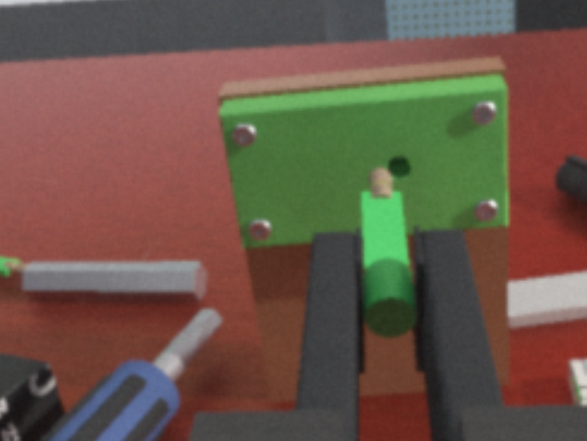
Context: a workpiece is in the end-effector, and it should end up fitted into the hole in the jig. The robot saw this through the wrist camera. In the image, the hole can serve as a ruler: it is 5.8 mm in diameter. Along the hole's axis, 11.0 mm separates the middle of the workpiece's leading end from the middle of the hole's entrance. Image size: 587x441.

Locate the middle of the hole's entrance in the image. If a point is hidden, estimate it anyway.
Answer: (398,168)
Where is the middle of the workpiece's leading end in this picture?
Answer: (379,177)
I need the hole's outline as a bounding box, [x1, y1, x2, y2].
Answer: [386, 156, 410, 179]
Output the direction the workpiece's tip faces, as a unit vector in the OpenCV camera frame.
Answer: [-0.02, -0.61, 0.79]
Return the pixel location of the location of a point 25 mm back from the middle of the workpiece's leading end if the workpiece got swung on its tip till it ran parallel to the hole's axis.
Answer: (381,222)
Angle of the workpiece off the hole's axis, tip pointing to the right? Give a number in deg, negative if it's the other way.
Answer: 0
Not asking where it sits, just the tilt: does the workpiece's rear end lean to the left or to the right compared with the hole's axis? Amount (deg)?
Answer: 0°
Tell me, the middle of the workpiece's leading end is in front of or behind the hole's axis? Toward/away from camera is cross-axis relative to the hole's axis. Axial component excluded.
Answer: In front
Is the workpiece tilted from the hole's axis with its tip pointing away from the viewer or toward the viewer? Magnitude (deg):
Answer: 8° toward
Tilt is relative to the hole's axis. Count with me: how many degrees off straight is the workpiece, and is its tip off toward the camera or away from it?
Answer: 8 degrees, toward the camera.
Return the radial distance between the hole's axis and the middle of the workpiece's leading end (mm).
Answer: 5.2
